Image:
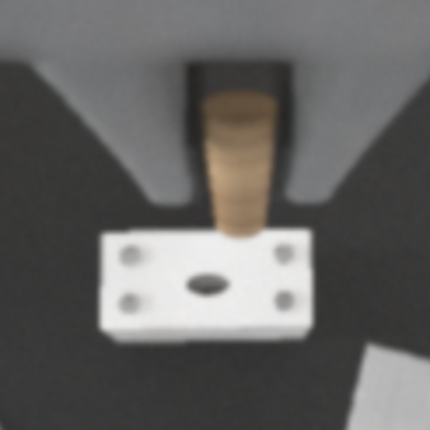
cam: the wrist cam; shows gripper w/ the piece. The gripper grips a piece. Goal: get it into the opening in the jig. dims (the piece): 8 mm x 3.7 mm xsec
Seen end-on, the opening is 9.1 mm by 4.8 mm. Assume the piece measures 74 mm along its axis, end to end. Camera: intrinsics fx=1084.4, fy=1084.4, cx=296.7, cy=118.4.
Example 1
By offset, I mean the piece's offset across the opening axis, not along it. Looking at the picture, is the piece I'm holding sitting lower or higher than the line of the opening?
higher

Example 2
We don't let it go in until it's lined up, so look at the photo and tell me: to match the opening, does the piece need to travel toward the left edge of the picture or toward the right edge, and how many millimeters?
Toward the left edge, 7 mm

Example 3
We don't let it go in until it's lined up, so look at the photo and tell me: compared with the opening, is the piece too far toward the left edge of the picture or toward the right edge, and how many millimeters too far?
Toward the right edge, 7 mm

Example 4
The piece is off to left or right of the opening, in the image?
Right
